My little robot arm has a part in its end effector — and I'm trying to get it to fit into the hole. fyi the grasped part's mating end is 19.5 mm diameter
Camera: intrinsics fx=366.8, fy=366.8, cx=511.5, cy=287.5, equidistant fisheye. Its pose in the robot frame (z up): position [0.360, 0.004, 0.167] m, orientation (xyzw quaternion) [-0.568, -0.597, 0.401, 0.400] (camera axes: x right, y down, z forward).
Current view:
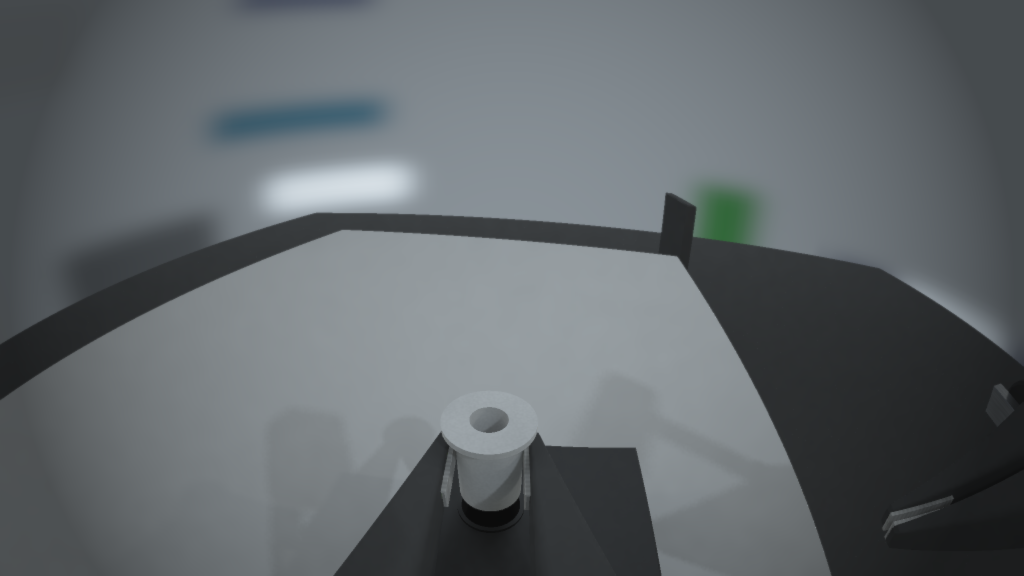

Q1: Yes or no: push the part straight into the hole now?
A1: Yes. It's lined up and straight, so guide it straight in.
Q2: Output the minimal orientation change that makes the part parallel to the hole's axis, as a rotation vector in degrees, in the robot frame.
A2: [0, 0, 0]
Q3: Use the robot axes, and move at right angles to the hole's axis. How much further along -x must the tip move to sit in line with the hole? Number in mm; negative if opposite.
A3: 0.1
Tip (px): (490, 487)
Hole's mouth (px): (490, 503)
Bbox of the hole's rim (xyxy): [461, 482, 520, 527]
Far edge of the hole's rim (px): (490, 482)
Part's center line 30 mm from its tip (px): (489, 419)
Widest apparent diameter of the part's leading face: 61 px
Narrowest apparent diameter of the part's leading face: 46 px
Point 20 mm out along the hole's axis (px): (489, 466)
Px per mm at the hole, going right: 3.0
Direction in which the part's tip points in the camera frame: [-0.02, 0.93, 0.36]
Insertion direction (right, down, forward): [-0.02, 0.93, 0.36]
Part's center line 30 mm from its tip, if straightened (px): (488, 419)
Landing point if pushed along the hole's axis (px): (490, 503)
